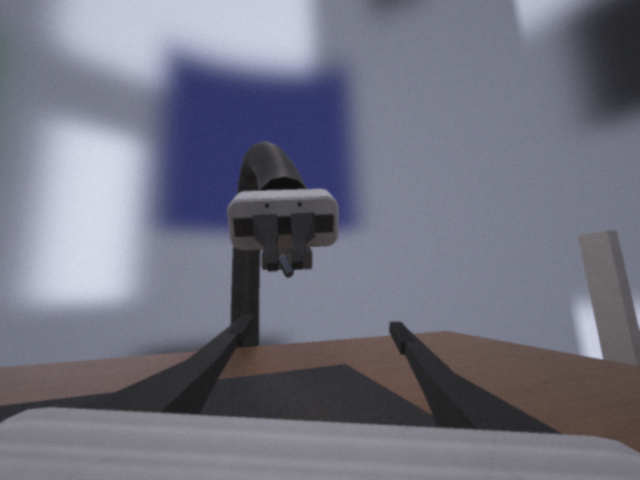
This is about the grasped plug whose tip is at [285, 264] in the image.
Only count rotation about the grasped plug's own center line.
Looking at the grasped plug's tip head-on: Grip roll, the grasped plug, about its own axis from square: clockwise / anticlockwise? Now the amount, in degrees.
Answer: Anticlockwise, 23°
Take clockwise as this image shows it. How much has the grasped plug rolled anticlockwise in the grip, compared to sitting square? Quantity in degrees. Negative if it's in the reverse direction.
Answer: 23
